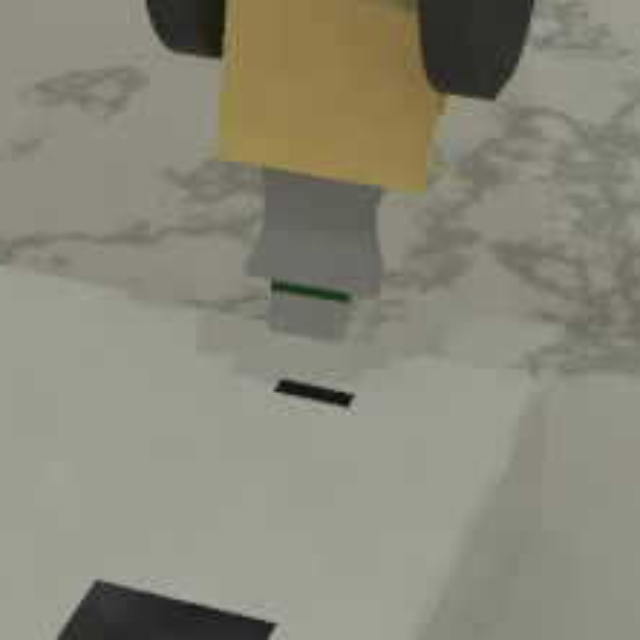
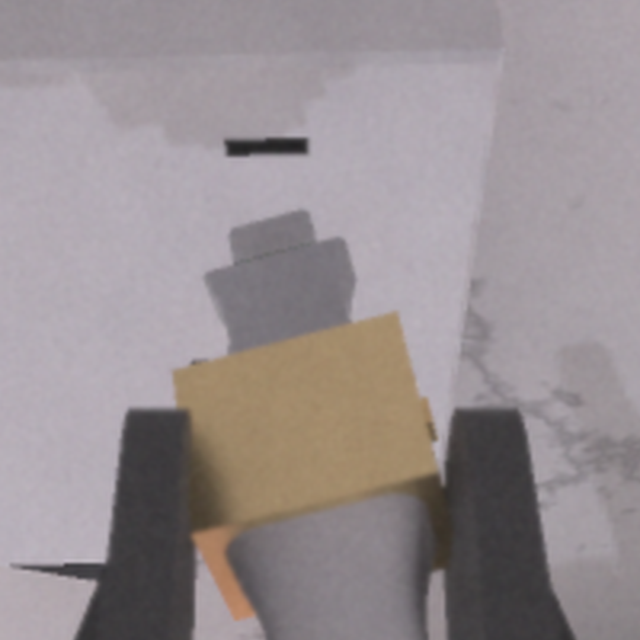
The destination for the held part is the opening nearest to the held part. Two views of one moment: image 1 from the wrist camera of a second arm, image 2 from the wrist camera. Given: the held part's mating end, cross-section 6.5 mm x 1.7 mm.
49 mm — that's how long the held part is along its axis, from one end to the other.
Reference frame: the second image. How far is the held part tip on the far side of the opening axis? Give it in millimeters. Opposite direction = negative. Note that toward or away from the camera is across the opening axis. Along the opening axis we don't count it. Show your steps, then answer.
The second image: tip at (270, 225), opening at (267, 147)
The first image: tip at (306, 332), opening at (314, 393)
Let g be the gap along the axis, d the offset away from the second image's camera, and s the offset to the right in the second image
s ≈ 0.0 mm
In the second image it looks 6.1 mm out along the axis: 0.71 g + 0.71 d = 6.1
In the first image it looks 5.0 mm out along the axis: 0.8 g - 0.56 d - 0.21 s = 5.0
Solving: g = 7.2 mm, d = 1.4 mm
Final answer: +1.4

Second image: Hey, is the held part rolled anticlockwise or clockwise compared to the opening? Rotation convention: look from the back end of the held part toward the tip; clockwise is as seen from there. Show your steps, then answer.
Across its tip, its midline runs from (234, 234) to (305, 215)
Matched to the opening, that would run from (233, 228) to (306, 221)
So it's rolled about 13° anticlockwise
Final answer: anticlockwise

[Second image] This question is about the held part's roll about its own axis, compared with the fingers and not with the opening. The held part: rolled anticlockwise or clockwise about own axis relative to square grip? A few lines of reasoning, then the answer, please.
Across its tip, its midline runs from (234, 234) to (305, 215)
Square in the fingers, that would run from (233, 228) to (306, 221)
So it's rolled about 13° anticlockwise
Final answer: anticlockwise

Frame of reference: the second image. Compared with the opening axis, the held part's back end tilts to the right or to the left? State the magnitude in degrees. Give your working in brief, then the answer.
Tip at (270, 225)
30 mm back along its center line: (327, 529)
If it were straight, that would be at (282, 555)
The difference has a component of 45.5 px to the right
At about 14.92 px/mm, that's 45.5 / 14.92 = 3.0 mm
Its back end leans asin(3.0 / 30) = 6° that way, so its tip points to the left
Final answer: right, 6°

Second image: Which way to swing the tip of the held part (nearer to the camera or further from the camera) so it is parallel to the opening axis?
nearer

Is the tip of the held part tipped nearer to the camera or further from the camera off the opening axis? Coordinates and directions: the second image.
further
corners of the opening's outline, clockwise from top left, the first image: (281, 378), (355, 394), (347, 407), (273, 391)
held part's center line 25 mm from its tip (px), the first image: (338, 53)
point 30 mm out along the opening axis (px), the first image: (303, 77)
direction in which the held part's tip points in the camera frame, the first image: [-0.15, 0.74, 0.66]
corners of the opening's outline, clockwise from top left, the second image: (224, 139), (309, 137), (309, 154), (225, 156)
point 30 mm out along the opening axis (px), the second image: (278, 455)
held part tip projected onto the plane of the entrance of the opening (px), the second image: (267, 158)
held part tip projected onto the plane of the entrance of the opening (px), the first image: (309, 402)
